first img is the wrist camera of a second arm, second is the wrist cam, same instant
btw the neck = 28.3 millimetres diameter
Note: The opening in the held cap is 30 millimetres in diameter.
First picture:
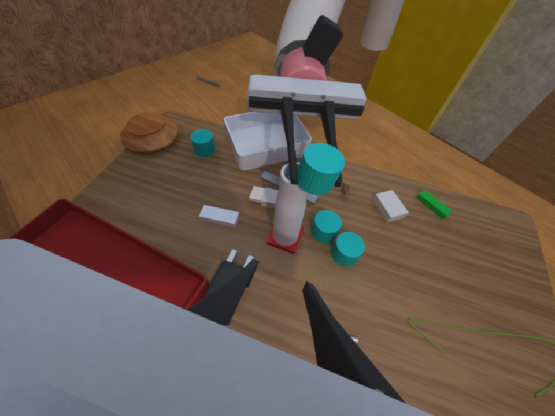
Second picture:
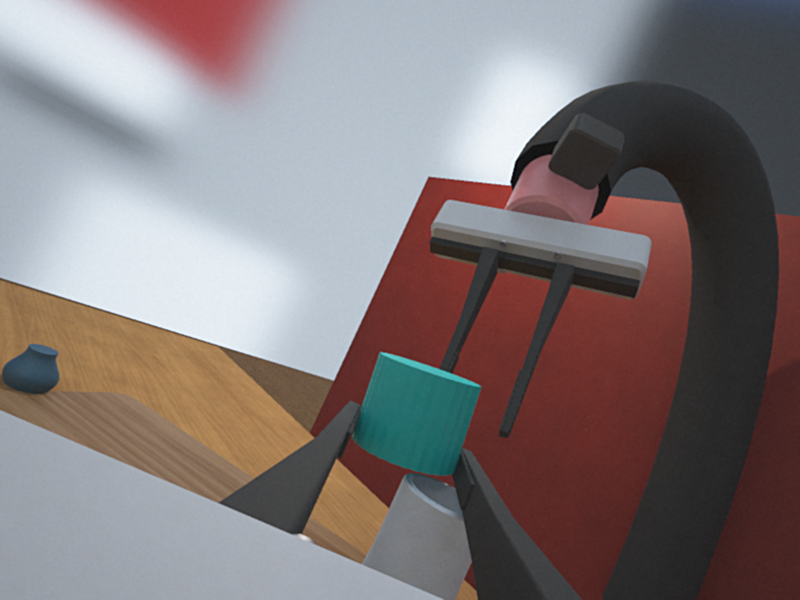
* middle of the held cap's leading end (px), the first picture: [314, 179]
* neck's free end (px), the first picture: [295, 172]
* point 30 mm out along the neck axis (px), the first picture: [299, 148]
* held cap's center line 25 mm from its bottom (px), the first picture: [323, 160]
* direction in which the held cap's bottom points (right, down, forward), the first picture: [-0.17, 0.55, 0.82]
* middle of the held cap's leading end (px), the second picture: [402, 453]
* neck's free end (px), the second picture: [446, 496]
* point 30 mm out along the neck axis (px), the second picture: [488, 405]
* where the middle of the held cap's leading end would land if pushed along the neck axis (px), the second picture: [398, 463]
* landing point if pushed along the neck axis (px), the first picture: [313, 182]

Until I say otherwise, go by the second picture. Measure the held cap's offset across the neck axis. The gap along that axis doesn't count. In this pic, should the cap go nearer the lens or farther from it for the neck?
Nearer

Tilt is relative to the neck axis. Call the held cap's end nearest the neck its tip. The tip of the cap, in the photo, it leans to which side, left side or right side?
right

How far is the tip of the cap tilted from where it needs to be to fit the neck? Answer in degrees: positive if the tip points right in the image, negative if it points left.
+6°

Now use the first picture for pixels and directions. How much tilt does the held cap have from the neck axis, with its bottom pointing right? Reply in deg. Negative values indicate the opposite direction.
-6

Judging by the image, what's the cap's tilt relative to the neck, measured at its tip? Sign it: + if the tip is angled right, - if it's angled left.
-6°
